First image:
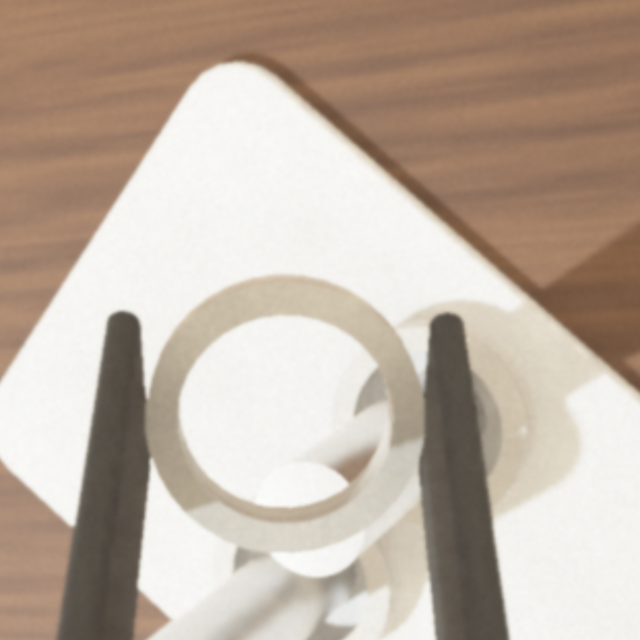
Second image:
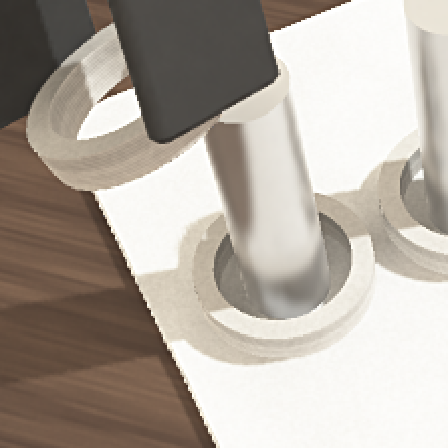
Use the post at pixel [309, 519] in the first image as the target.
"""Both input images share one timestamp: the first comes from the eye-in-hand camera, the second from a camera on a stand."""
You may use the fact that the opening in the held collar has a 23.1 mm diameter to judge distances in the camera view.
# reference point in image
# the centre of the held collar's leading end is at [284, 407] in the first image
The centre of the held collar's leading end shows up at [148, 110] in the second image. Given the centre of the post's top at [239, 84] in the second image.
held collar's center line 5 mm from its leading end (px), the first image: [285, 419]
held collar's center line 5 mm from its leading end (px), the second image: [127, 82]
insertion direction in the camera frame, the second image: [0.04, 0.54, 0.84]
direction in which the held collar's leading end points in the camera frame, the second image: [0.42, 0.64, 0.64]
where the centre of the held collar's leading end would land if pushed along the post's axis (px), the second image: [165, 165]
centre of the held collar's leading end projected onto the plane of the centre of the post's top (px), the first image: [324, 383]
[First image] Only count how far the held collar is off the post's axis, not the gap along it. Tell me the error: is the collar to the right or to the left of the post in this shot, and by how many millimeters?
To the right, 2.1 millimeters
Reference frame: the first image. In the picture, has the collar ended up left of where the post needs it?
No
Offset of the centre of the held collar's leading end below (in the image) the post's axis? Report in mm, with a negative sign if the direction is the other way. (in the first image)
-17.2
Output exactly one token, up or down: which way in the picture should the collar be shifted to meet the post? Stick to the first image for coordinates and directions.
down
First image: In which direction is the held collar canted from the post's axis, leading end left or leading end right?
left
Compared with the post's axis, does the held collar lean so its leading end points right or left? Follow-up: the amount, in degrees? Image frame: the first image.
left, 25°
